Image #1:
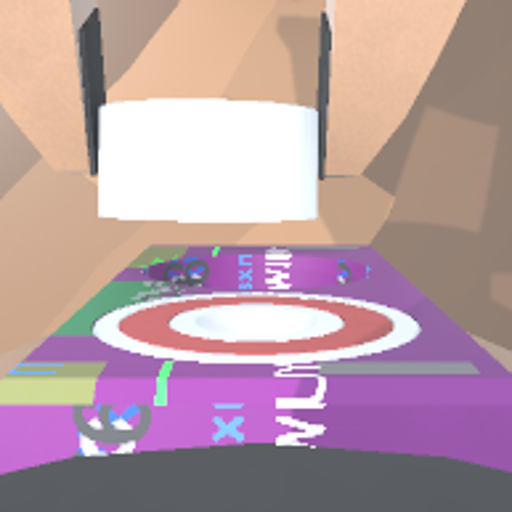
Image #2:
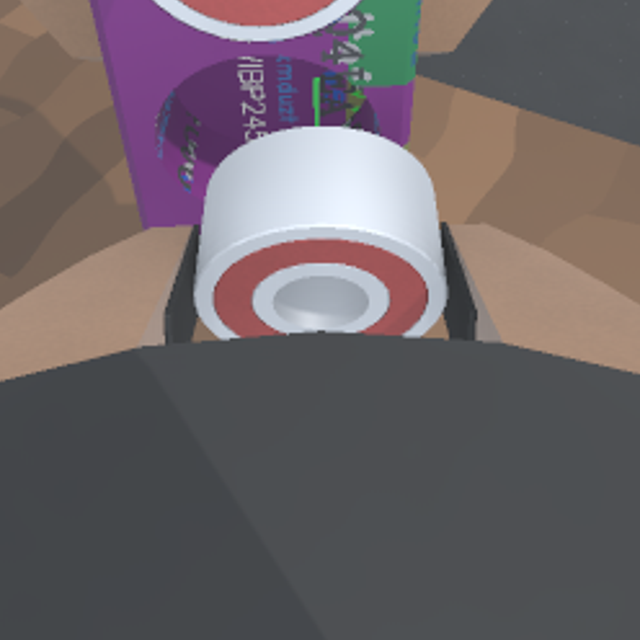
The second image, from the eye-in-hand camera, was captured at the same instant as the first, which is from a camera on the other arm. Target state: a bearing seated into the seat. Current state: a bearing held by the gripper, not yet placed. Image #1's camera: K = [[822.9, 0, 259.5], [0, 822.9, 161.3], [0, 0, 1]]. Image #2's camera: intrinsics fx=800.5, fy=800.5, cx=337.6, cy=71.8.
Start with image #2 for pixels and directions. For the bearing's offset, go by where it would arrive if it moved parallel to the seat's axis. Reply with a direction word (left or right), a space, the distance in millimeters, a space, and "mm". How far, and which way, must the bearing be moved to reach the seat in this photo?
left 8.1 mm
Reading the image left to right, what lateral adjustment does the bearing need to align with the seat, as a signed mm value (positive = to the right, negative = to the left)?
-8.1 mm
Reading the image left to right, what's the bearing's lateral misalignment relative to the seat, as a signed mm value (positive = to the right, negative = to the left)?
+8.1 mm
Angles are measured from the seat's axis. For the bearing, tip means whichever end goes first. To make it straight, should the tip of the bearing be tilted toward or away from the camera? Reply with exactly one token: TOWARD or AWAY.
AWAY
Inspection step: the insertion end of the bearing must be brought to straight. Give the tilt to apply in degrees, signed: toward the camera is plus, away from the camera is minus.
-2.2°
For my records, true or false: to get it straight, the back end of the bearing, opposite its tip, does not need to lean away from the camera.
True
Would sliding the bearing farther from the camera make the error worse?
Yes
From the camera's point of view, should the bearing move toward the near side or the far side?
Toward the near side.
